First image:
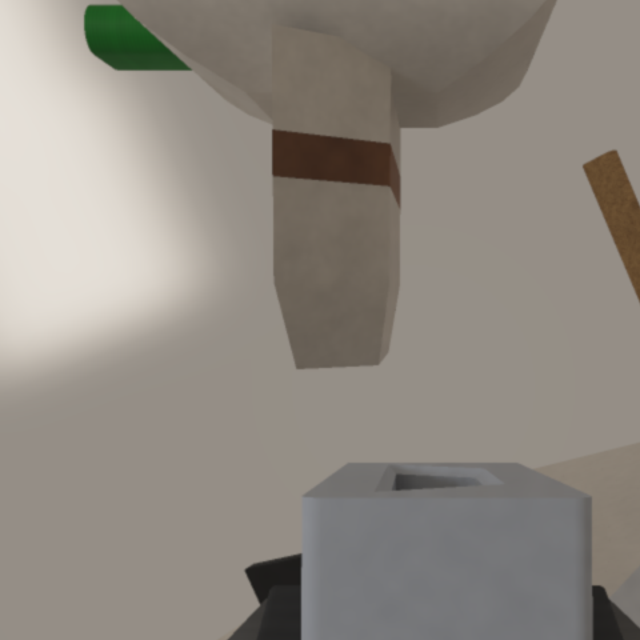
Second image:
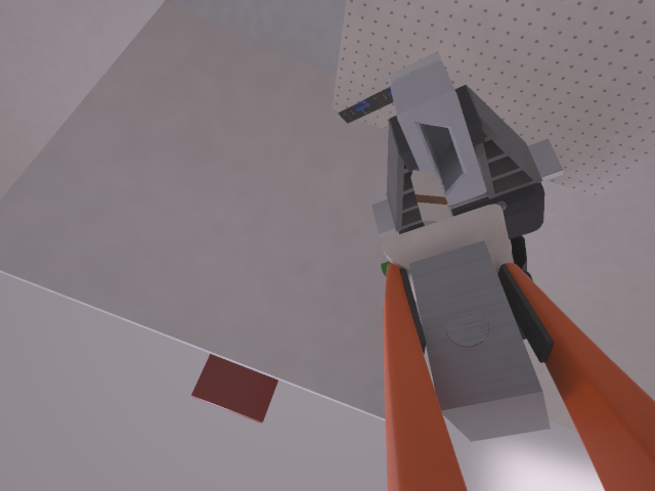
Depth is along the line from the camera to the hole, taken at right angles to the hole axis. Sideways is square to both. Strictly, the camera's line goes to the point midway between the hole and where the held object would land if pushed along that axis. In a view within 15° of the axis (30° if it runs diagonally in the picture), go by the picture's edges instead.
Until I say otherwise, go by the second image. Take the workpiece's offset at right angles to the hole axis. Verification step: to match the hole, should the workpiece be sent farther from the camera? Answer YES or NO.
NO

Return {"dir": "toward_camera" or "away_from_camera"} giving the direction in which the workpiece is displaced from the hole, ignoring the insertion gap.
{"dir": "away_from_camera"}

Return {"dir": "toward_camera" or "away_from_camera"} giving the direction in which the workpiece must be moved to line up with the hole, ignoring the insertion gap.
{"dir": "toward_camera"}

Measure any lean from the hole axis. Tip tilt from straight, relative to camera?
8° toward the camera.

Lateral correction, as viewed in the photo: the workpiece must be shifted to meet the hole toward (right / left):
Right

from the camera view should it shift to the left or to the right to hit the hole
to the right
